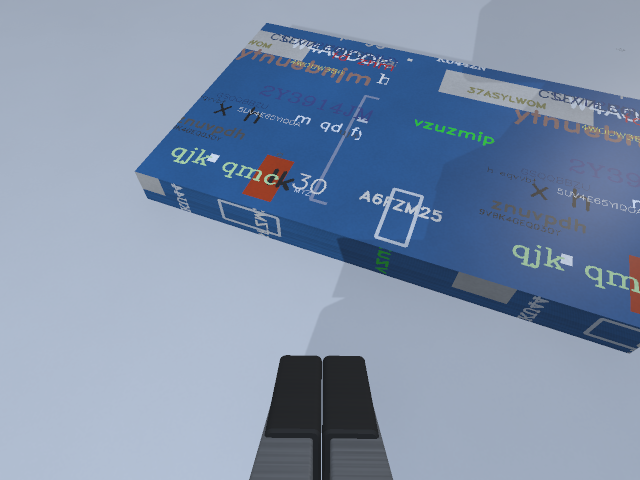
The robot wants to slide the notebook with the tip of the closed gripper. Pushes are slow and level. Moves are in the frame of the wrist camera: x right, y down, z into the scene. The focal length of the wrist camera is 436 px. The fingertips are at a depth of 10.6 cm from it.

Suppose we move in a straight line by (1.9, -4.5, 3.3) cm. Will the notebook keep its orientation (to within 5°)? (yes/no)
yes
